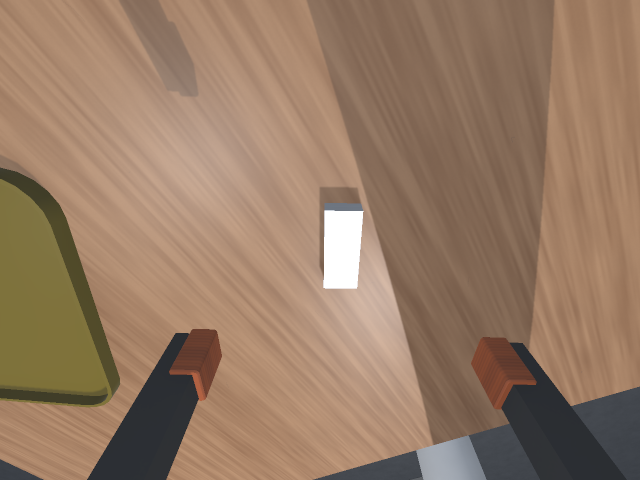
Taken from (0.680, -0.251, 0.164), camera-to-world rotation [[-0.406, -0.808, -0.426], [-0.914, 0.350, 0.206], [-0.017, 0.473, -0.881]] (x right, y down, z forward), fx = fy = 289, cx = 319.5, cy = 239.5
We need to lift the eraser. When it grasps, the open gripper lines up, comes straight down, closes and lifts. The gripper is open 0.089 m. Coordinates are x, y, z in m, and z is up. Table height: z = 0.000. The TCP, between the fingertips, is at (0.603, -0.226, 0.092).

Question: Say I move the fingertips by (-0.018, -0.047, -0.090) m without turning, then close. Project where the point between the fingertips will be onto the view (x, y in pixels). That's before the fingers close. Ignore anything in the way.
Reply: (419, 229)

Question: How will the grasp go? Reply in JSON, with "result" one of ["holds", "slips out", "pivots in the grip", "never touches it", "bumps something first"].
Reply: {"result": "bumps something first"}

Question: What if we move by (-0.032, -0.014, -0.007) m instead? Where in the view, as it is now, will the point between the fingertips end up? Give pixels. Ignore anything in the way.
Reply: (406, 376)

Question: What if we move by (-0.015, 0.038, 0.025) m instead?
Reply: (258, 471)
